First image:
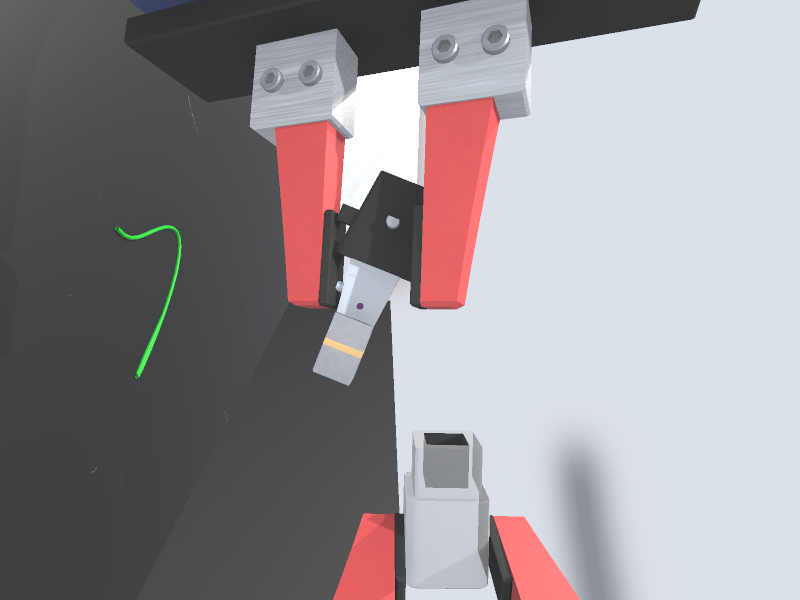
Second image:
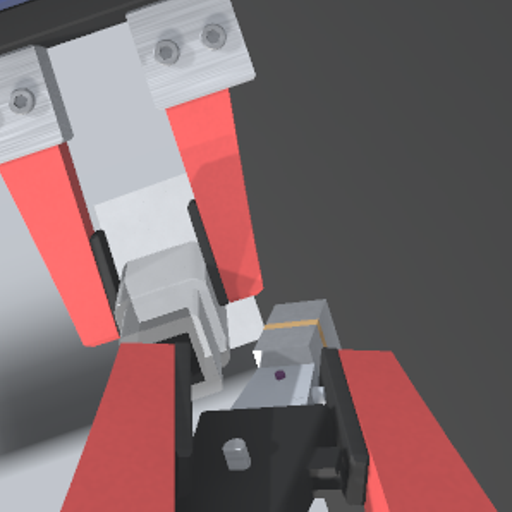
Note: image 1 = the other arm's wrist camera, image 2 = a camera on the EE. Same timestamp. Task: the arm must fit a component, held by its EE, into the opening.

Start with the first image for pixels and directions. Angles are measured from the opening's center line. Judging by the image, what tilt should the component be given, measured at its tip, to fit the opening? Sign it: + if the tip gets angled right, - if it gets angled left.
20°
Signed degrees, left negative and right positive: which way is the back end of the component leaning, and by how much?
+20°
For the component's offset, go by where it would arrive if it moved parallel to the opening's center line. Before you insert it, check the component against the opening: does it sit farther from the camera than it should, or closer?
Closer
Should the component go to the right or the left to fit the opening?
It should go to the right.
